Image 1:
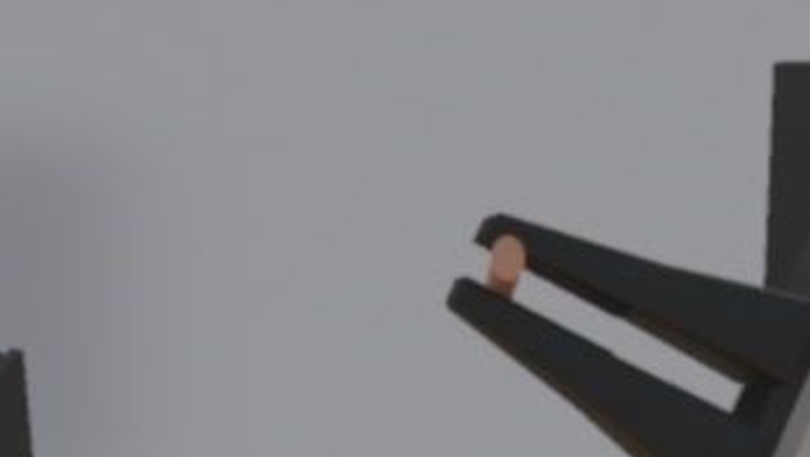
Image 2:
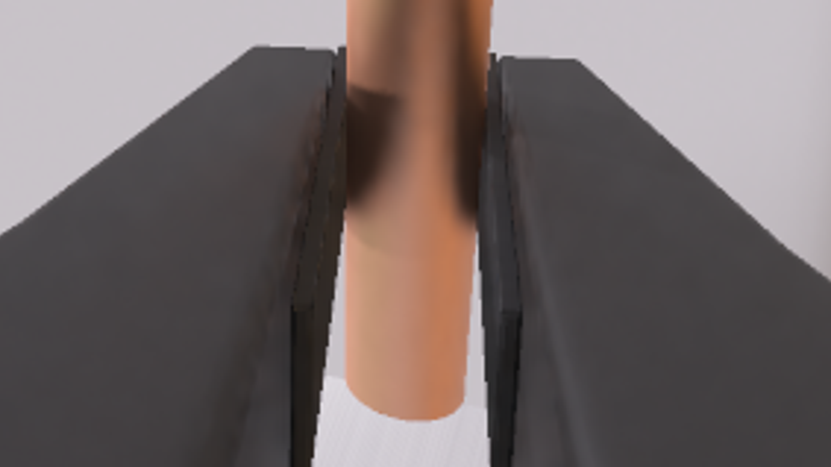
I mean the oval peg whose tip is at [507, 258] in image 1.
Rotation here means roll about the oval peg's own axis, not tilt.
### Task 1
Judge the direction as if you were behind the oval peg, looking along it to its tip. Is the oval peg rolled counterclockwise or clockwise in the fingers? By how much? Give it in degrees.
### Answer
25° clockwise
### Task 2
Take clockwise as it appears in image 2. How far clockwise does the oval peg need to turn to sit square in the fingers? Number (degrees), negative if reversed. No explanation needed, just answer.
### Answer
-25
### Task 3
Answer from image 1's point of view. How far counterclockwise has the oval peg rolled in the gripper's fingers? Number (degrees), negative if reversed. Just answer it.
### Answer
25
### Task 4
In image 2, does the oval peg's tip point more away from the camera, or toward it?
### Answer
away
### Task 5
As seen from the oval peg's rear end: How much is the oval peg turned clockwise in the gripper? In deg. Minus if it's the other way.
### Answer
25
